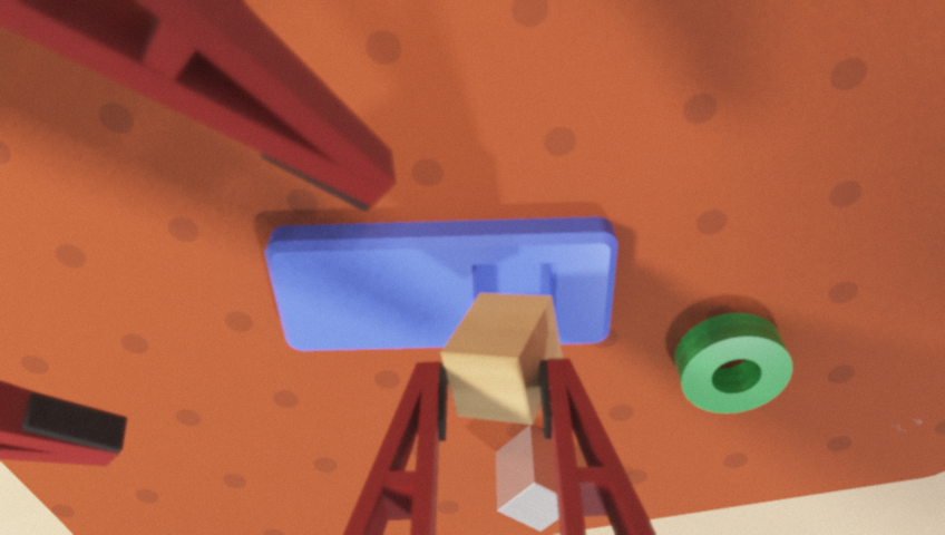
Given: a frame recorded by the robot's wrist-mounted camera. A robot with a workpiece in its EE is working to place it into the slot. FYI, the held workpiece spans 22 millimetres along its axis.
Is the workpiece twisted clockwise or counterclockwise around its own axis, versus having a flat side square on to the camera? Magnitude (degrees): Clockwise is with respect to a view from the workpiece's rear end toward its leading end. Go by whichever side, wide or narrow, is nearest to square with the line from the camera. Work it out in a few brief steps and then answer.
Across its leading end, its midline runs from [489, 322] to [556, 326]
Square to the camera, that would run from [491, 307] to [553, 342]
So it's rolled about 33° counterclockwise
So: Counterclockwise, 33°
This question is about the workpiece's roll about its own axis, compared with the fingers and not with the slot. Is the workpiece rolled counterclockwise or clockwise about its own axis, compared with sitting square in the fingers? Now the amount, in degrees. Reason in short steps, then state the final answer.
Across its leading end, its midline runs from [489, 322] to [556, 326]
Square in the fingers, that would run from [489, 317] to [556, 331]
So it's rolled about 10° counterclockwise
So: Counterclockwise, 10°
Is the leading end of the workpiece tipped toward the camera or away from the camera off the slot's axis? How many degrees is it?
Away, 6°
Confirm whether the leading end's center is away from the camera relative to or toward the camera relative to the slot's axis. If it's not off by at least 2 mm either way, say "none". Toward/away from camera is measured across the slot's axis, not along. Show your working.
Leading end at [522, 324], slot at [514, 296]
Gap along the axis ≈ 15.3 mm
Pushed straight in, it lands at [518, 279]
Its miss has a component of 16.9 px toward the camera
Scale that way ≈ 3.4 px/mm
Offset = 16.9 / 3.4 = 5.0 mm
So: Toward
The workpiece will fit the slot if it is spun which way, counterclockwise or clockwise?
clockwise
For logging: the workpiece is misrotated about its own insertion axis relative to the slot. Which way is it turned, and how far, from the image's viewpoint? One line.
counterclockwise 11 degrees
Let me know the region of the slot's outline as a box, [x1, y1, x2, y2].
[476, 265, 553, 324]
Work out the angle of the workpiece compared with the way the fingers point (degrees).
22°
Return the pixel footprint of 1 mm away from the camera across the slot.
3.3
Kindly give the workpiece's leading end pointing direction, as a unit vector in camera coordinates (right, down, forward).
[0.37, -0.52, 0.77]
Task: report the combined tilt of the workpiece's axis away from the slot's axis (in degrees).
22°
